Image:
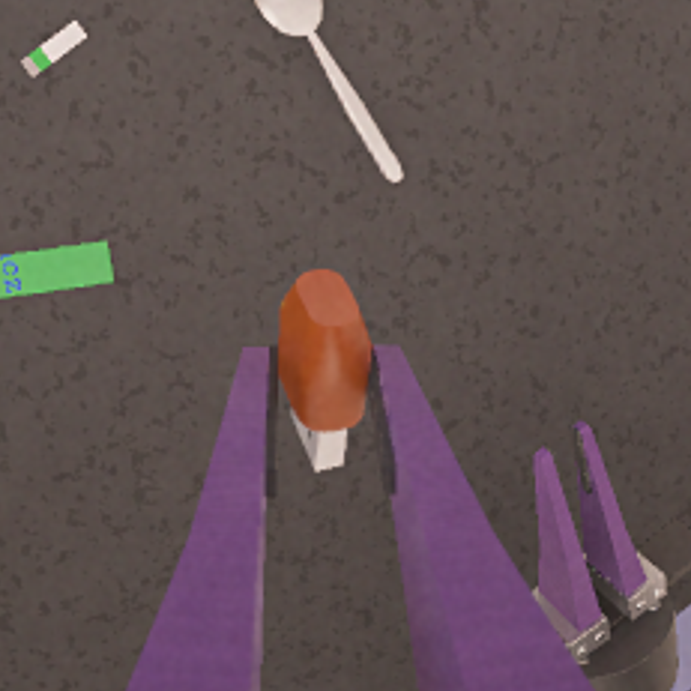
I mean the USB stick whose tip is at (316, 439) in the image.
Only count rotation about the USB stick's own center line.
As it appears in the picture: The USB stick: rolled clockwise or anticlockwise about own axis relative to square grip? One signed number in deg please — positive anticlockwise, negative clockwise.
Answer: 17
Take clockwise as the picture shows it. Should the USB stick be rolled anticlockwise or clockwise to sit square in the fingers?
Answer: clockwise
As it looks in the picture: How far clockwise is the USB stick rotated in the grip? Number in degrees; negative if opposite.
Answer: -17
